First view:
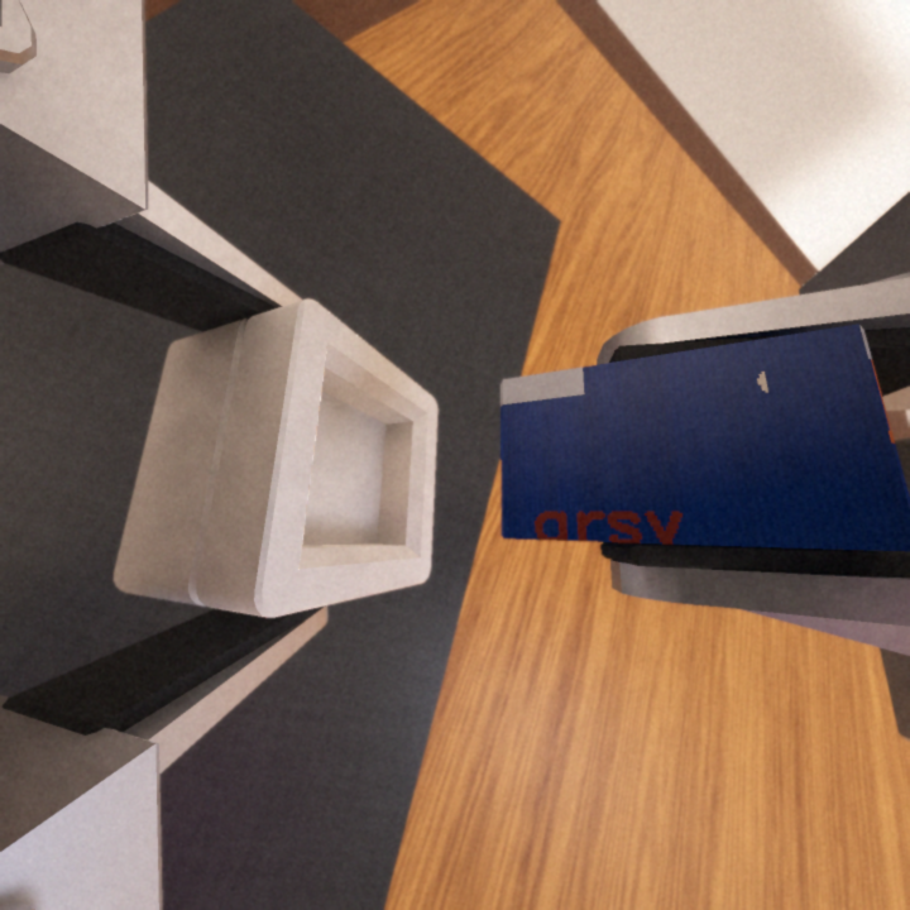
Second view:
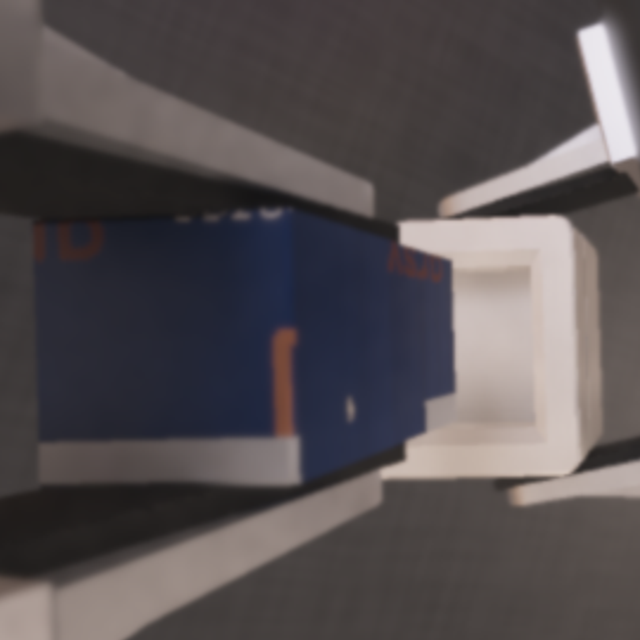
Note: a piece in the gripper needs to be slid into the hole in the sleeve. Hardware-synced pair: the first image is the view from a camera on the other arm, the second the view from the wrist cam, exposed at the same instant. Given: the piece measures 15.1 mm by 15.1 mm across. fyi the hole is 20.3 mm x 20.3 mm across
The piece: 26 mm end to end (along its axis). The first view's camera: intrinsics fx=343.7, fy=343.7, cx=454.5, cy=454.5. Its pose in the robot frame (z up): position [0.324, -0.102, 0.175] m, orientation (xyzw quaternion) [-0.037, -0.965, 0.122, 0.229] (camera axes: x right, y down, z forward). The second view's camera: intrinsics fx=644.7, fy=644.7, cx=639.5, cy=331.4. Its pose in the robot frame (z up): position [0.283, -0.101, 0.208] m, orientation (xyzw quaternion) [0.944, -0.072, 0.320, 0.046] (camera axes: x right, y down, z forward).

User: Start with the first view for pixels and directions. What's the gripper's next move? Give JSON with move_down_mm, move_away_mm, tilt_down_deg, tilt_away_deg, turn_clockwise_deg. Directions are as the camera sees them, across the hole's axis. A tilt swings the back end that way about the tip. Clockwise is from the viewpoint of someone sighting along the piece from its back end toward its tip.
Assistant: {"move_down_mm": -1.0, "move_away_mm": 0.1, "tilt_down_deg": 0, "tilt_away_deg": 0, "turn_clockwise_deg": 0}
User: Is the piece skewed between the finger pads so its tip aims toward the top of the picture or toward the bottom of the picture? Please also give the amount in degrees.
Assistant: 0°
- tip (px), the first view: [518, 469]
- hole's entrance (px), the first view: [382, 468]
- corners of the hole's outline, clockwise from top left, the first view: [337, 364], [422, 420], [415, 545], [315, 549]
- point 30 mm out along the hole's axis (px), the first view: [633, 454]
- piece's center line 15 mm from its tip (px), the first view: [674, 462]
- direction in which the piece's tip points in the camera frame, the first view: [-0.92, 0.07, 0.39]
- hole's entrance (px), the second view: [448, 348]
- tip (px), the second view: [378, 342]
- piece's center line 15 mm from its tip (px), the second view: [281, 346]
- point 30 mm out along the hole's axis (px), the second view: [310, 357]
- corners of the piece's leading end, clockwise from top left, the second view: [299, 266], [453, 260], [458, 420], [303, 423]
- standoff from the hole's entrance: 18.4 mm
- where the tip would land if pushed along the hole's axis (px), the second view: [447, 340]
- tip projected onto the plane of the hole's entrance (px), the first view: [382, 476]
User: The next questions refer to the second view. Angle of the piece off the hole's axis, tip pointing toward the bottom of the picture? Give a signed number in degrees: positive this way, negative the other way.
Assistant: 0
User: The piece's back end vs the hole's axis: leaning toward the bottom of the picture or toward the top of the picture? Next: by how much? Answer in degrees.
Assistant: 0°
